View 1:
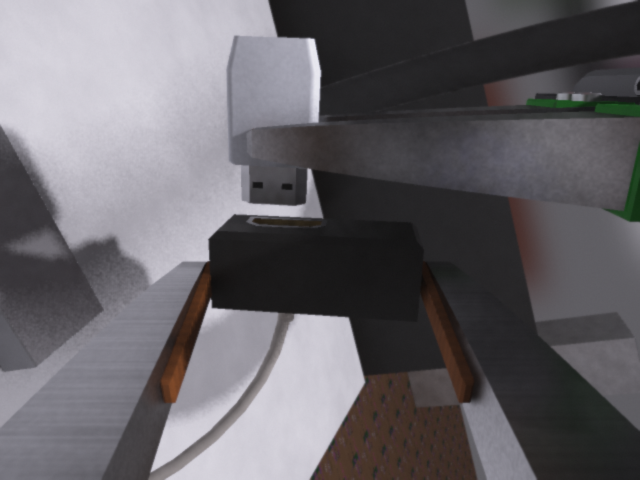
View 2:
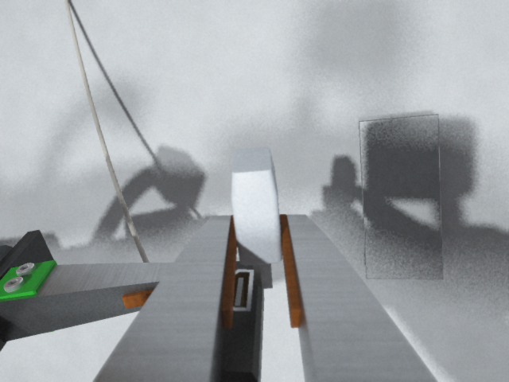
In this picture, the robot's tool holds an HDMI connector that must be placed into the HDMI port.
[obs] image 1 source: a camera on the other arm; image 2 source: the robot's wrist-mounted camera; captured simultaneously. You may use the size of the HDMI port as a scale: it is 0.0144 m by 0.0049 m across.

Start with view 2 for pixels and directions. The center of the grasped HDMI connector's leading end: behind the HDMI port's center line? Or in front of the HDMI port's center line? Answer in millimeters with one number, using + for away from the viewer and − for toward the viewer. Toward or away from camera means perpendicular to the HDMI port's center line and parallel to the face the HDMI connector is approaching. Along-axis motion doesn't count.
+3.4

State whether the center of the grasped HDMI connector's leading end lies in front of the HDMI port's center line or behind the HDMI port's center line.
behind

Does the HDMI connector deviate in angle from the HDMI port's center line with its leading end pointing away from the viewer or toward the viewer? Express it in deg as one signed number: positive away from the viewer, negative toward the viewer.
+1

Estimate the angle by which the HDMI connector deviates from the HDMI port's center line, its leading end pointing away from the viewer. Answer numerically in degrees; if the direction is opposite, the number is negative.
+1

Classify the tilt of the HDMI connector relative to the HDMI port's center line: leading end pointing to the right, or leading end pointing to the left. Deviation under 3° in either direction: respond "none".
right

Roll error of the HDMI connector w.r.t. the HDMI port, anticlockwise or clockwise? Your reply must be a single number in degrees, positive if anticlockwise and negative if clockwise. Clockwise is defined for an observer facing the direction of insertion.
+3

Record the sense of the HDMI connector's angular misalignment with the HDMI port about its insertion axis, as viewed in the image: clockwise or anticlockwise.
anticlockwise
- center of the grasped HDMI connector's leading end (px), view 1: (273, 202)
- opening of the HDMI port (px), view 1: (286, 222)
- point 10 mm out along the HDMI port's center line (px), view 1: (286, 174)
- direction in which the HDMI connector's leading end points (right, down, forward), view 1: [-0.04, 0.92, 0.38]
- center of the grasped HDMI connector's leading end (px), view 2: (263, 271)
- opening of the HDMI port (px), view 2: (239, 288)
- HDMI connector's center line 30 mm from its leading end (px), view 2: (253, 171)
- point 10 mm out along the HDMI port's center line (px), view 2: (237, 257)
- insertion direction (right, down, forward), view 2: [0.02, 0.90, 0.43]
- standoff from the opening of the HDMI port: 2.8 mm
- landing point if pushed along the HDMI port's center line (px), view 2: (263, 280)
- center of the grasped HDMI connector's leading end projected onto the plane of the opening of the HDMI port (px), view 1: (273, 214)

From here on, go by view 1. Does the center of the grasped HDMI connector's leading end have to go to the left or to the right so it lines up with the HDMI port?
right

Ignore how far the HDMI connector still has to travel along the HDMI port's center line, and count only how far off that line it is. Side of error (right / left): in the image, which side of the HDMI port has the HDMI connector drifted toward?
Left

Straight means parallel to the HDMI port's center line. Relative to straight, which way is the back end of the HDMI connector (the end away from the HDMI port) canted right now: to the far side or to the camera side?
Camera side
